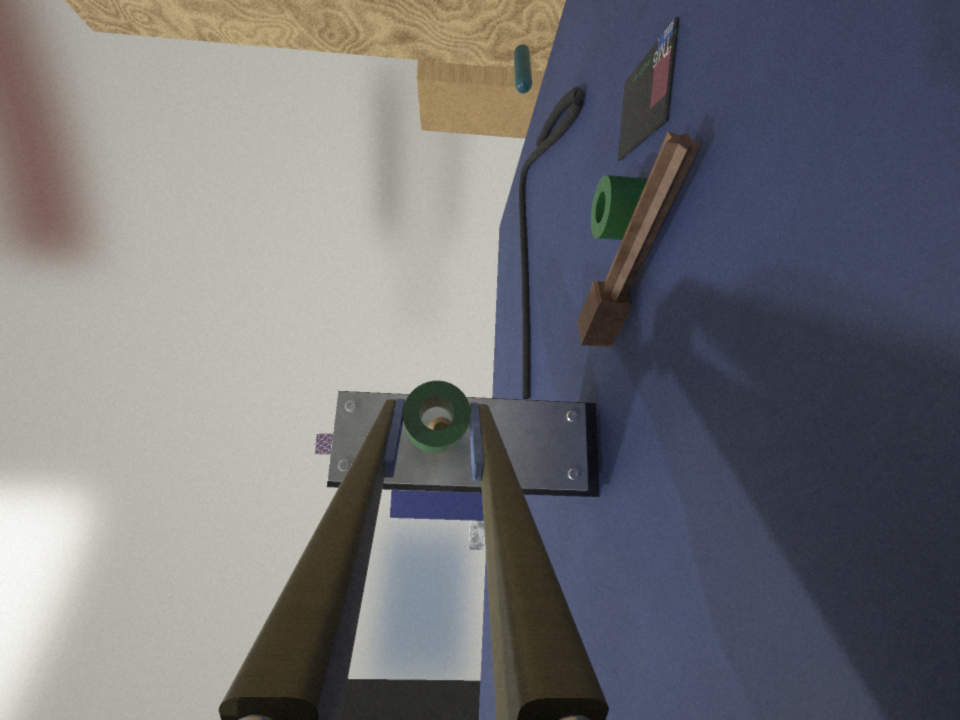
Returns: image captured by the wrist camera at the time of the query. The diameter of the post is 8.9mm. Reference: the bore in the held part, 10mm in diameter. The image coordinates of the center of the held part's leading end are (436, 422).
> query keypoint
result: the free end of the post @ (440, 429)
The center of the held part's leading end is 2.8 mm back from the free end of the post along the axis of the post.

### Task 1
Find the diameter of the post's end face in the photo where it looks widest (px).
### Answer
15

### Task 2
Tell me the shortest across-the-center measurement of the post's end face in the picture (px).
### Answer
15

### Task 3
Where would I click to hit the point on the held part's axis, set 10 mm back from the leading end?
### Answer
(436, 415)

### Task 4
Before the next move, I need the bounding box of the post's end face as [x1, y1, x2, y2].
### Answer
[433, 422, 448, 437]

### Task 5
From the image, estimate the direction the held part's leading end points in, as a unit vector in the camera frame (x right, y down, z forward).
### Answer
[-0.09, 0.33, 0.94]

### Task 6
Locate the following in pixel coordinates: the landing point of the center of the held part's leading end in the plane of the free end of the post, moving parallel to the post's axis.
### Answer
(436, 423)

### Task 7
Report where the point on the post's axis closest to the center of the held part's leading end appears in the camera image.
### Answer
(440, 428)

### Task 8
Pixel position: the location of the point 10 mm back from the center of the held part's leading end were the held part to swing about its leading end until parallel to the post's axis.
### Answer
(436, 417)

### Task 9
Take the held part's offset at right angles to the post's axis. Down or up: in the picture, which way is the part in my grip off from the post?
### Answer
up

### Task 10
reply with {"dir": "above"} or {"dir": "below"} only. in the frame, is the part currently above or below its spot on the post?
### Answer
{"dir": "above"}

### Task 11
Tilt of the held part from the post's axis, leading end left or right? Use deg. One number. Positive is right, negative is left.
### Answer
-1

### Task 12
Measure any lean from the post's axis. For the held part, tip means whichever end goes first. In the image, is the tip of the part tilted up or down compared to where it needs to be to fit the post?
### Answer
down
